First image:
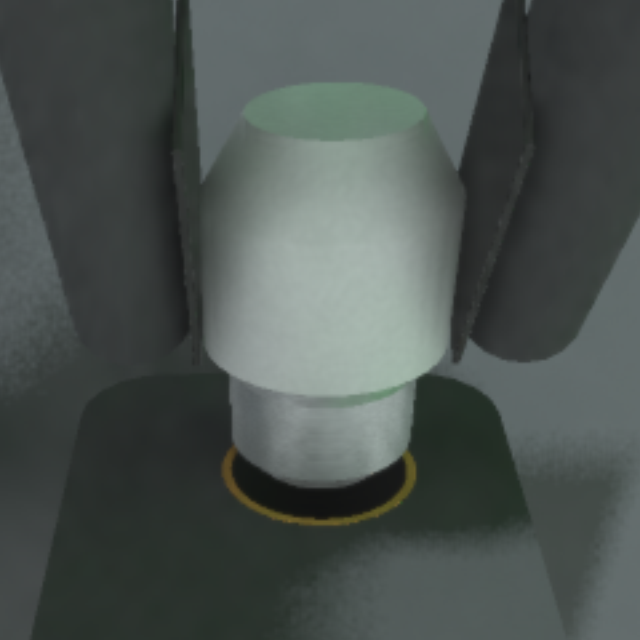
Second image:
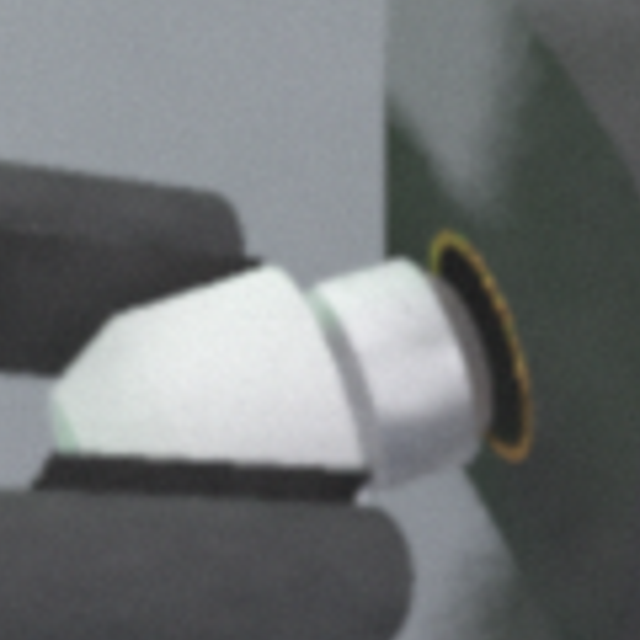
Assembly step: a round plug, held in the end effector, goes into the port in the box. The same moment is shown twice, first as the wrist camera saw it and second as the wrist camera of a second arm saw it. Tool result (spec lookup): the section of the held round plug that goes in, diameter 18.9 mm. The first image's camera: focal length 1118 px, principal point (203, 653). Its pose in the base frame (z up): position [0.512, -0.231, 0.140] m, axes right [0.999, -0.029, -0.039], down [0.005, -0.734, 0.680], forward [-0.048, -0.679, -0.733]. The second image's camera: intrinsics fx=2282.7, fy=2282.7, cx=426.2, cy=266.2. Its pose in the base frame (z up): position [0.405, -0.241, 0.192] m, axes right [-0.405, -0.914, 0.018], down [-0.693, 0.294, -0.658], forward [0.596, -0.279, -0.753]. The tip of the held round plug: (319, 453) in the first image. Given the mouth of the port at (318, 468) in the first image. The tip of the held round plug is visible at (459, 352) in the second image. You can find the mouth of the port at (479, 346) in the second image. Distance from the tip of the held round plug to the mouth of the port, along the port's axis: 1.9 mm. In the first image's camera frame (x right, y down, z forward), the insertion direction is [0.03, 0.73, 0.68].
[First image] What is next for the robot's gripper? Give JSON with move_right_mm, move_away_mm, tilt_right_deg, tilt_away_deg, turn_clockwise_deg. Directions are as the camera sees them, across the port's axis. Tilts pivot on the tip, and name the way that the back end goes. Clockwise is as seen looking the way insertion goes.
{"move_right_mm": 0.0, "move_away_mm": 0.1, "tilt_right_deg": 0, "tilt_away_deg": 0, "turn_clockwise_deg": 0}
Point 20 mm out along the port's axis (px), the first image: (327, 294)
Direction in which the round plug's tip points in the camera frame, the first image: [0.03, 0.73, 0.68]
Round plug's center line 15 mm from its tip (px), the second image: (302, 405)
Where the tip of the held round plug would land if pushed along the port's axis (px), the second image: (479, 345)
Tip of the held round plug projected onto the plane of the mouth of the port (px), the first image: (318, 468)
